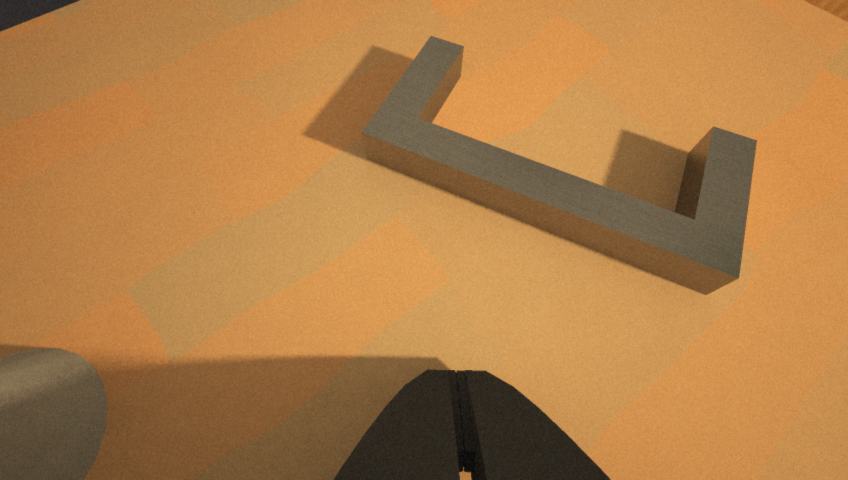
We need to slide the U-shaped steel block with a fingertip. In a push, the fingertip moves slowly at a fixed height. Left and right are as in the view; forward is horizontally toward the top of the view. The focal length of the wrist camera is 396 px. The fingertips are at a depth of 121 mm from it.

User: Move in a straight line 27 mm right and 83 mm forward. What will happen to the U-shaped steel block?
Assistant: It slides, and turns clockwise by about 10° (seen from above).

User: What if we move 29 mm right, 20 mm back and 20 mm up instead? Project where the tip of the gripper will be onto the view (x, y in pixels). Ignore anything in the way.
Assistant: (585, 455)
